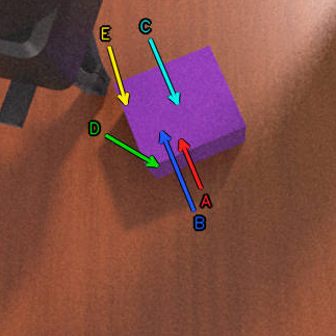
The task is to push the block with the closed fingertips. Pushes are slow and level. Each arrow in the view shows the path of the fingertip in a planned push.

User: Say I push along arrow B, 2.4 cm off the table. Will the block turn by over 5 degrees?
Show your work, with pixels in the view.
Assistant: The push goes from (193, 210) to (162, 132).
In the view, it goes mostly up.
The center of mass is at (182, 114).
The push's line passes left of the center of mass.
Pushing up, left of the center of mass, turns it clockwise.
Answer: Yes
